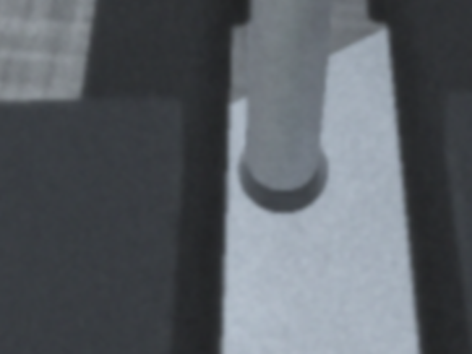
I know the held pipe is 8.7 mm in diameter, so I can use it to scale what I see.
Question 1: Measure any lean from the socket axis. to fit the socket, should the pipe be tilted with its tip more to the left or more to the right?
right
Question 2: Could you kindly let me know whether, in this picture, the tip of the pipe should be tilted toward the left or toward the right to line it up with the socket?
The tip should be tilted toward the right.
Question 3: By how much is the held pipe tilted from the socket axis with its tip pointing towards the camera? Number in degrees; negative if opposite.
1
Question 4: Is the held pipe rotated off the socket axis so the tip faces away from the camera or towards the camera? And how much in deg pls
1° towards
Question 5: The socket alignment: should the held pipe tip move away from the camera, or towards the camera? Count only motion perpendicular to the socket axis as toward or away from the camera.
Away
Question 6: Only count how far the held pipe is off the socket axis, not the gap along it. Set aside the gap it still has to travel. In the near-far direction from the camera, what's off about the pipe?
It's too near the camera.
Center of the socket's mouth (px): (283, 169)
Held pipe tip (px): (282, 154)
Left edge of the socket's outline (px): (237, 170)
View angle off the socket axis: 23°
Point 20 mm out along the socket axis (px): (279, 98)
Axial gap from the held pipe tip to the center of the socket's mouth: 13 mm
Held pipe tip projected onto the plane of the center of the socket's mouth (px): (284, 200)
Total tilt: 3°
